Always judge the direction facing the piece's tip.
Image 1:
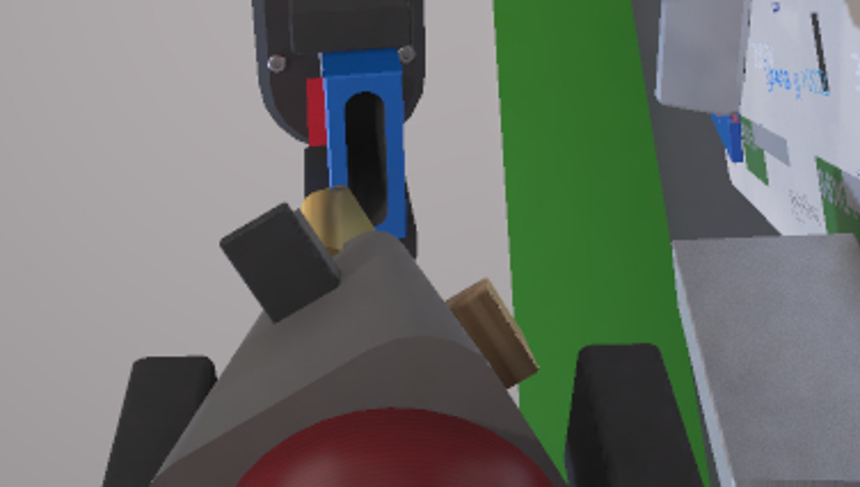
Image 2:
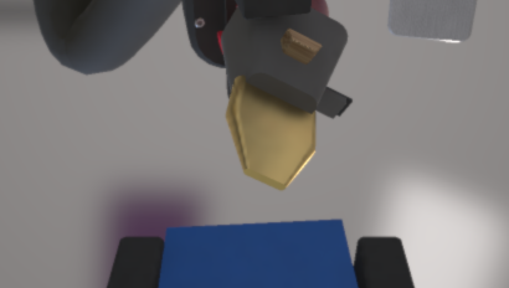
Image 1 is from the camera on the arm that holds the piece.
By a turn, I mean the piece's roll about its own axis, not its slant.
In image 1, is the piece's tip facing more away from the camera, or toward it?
away

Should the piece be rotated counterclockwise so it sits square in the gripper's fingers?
yes
